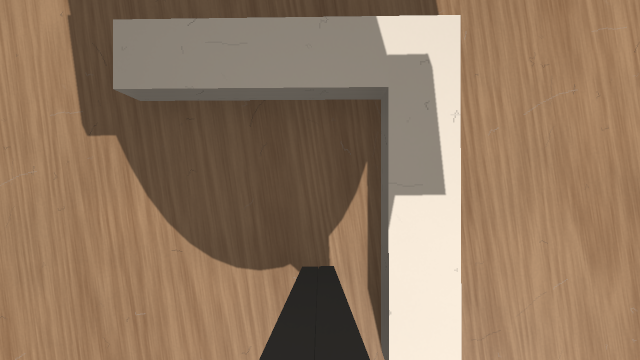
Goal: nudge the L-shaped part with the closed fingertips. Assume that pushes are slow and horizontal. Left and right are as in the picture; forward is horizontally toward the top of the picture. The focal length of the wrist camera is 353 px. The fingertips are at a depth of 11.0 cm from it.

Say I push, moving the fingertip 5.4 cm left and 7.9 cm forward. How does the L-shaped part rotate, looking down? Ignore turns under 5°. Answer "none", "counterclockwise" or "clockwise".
clockwise

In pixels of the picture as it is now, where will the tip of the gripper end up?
(147, 27)

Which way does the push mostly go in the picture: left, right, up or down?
up
